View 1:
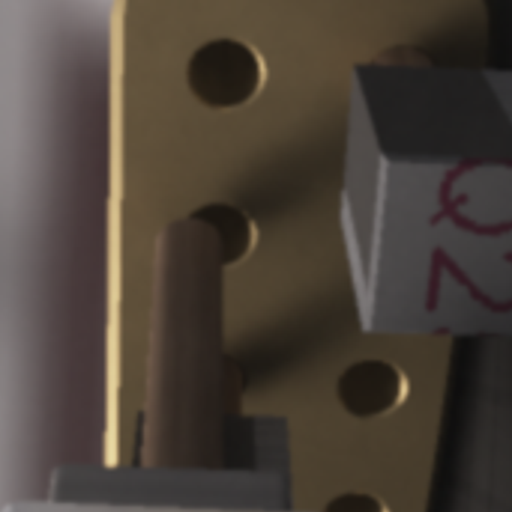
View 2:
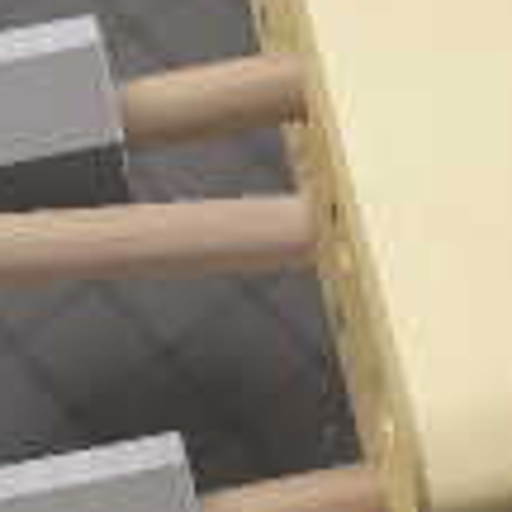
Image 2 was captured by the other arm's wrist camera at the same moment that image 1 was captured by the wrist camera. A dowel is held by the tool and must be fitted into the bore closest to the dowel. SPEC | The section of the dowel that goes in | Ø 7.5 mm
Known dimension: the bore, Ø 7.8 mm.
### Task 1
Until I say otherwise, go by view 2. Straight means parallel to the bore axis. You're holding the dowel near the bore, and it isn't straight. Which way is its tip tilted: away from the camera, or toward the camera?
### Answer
toward
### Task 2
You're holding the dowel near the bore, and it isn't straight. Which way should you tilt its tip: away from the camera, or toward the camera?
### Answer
away
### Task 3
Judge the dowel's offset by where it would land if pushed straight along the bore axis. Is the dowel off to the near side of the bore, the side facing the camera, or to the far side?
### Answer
near
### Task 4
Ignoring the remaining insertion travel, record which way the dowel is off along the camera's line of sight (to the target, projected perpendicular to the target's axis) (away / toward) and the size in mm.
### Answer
Toward, 3.0 mm
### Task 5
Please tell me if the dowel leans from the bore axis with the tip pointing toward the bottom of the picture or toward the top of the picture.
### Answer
down
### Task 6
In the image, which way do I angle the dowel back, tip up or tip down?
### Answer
Tip up
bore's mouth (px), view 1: (218, 236)
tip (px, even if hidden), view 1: (189, 241)
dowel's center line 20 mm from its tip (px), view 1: (186, 352)
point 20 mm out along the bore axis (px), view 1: (218, 318)
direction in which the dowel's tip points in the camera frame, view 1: [0.10, -0.56, 0.82]
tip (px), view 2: (316, 230)
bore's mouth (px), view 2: (339, 240)
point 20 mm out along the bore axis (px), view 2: (143, 280)
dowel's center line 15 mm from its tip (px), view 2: (165, 240)
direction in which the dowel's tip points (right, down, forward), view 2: [1.00, -0.07, -0.03]
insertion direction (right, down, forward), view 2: [0.98, -0.20, 0.06]
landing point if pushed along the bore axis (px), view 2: (339, 226)
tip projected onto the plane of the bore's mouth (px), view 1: (189, 233)
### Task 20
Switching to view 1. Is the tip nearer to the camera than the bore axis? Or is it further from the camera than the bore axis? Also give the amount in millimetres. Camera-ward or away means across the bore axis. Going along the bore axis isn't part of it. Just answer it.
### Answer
nearer, 0.3 mm
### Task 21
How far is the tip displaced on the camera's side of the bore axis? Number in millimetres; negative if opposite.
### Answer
0.3
